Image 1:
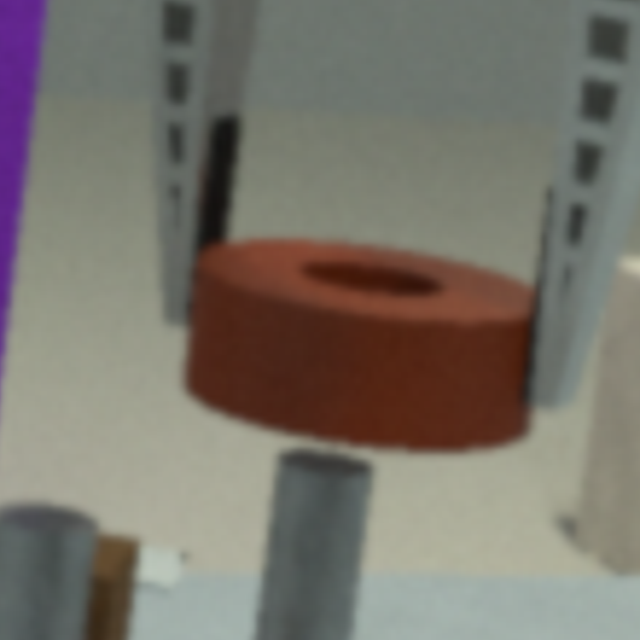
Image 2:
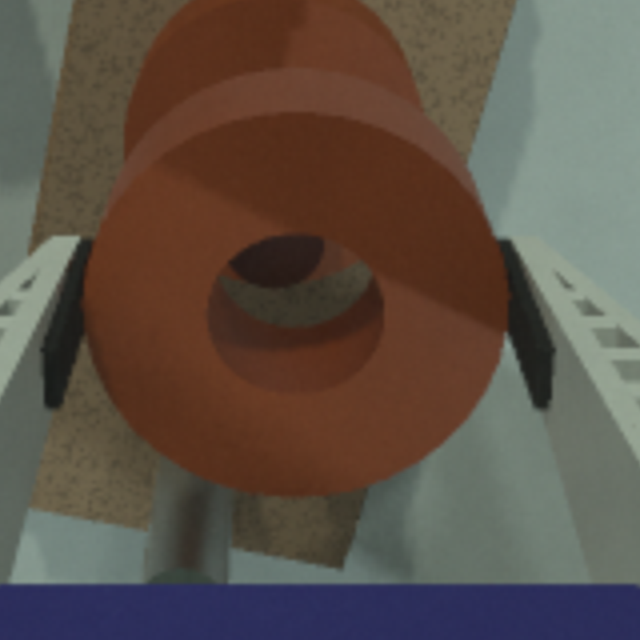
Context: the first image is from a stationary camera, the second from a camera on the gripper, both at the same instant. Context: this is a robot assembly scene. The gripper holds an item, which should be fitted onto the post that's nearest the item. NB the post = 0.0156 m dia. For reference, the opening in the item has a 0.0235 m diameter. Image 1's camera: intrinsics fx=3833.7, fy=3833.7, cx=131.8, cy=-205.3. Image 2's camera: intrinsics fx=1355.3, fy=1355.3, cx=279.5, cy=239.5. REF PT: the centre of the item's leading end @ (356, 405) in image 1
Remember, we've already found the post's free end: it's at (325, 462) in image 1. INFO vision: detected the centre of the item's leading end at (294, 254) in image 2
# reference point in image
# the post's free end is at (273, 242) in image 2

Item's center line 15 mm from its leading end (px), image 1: (367, 313)
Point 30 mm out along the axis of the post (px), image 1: (349, 277)
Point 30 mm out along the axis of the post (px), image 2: (272, 328)
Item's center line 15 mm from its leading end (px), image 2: (295, 298)
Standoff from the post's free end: 10 mm
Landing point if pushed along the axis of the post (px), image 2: (294, 230)
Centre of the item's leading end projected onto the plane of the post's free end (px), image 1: (348, 464)

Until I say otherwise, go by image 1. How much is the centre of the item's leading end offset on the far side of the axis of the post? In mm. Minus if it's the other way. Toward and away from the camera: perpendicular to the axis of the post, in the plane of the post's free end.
+1

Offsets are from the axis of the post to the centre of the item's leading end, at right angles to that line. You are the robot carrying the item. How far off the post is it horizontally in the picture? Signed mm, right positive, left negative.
+4 mm

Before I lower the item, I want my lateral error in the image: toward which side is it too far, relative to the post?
The right.

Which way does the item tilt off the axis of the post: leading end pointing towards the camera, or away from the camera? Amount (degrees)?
0°
